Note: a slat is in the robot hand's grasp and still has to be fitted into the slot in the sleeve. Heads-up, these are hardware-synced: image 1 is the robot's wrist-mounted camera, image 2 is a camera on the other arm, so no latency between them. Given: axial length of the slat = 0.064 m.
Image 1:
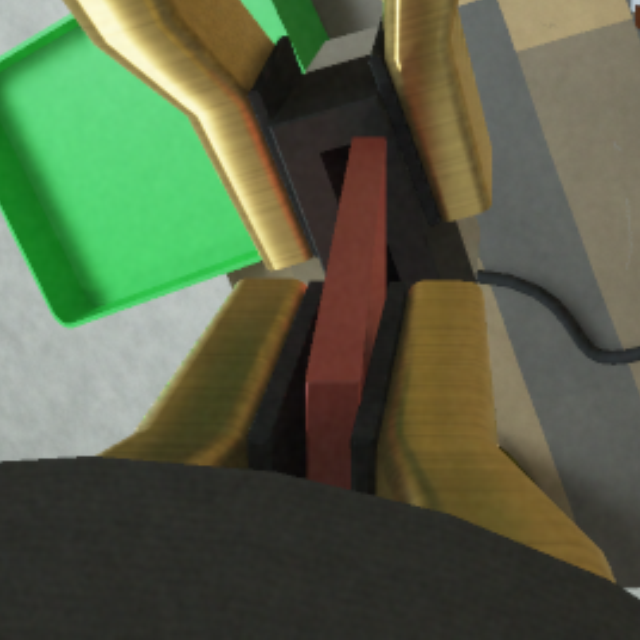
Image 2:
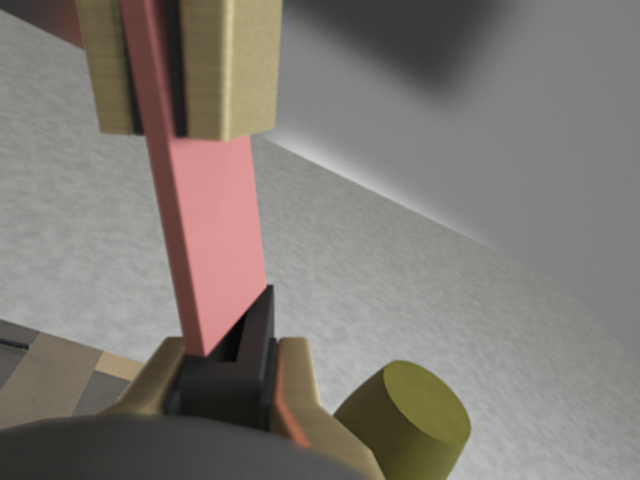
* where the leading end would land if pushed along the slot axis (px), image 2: [231, 326]
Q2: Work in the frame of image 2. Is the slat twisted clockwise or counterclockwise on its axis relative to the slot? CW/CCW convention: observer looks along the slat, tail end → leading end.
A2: clockwise
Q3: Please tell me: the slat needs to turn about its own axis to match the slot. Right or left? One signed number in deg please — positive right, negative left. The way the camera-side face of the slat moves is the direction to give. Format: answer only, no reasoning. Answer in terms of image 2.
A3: +18
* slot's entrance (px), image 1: [372, 249]
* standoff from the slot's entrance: 2.4 mm
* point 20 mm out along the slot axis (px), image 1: [351, 319]
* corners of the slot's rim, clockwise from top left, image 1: [319, 152], [351, 143], [422, 341], [391, 350]
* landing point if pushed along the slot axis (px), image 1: [372, 237]
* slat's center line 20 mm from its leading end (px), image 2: [219, 232]
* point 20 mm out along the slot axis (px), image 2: [231, 240]
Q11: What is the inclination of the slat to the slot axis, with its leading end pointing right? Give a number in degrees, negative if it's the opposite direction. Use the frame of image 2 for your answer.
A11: +5
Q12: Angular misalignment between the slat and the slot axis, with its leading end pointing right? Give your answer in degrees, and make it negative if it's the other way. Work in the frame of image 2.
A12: +5
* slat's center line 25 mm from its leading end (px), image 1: [360, 330]
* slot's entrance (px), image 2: [235, 322]
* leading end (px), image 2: [231, 316]
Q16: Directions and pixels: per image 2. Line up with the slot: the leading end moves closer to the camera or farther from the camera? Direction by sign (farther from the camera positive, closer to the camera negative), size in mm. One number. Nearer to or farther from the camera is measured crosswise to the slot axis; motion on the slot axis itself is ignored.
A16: +1.6
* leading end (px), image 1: [369, 245]
